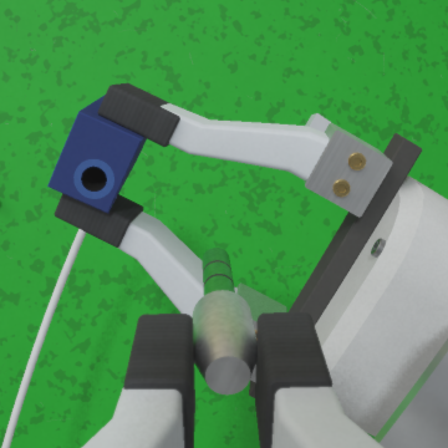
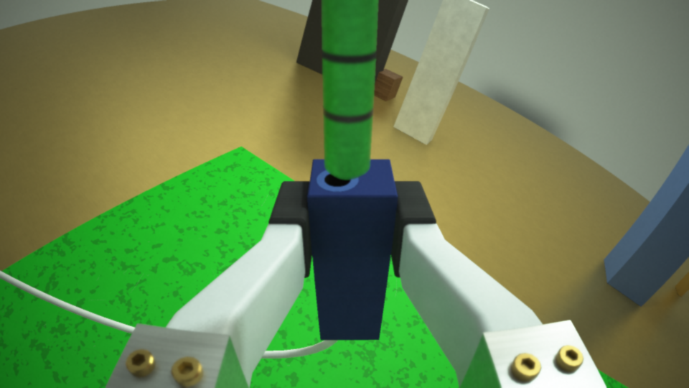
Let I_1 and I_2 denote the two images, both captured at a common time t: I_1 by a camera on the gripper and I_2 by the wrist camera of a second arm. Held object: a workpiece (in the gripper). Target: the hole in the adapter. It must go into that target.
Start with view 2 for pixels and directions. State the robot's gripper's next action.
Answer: Move the workpiece 1.8 mm left and 34.5 mm away from the camera. Then slide it straight in.
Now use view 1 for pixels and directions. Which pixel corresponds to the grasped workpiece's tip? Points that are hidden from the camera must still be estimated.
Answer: [215, 258]
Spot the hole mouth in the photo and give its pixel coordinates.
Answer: [93, 179]
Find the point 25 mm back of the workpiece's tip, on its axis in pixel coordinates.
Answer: [220, 305]
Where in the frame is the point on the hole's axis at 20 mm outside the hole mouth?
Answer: [78, 199]
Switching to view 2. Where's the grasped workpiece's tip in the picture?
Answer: [347, 170]
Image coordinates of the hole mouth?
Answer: [337, 179]
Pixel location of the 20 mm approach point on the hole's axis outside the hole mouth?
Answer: [336, 108]
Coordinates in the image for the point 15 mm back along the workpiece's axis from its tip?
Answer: [348, 68]
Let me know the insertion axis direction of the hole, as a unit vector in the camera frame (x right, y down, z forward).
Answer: [0.00, 0.81, 0.59]
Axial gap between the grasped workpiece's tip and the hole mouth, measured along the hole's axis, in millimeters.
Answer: 24.6 mm
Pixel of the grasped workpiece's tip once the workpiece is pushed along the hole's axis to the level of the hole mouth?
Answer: [346, 282]
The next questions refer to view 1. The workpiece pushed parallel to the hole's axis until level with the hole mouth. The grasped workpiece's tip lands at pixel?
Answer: [214, 226]
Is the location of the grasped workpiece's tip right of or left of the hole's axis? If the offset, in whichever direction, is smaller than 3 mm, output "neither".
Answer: right
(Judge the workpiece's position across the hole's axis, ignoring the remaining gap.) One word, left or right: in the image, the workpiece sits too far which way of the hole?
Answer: right
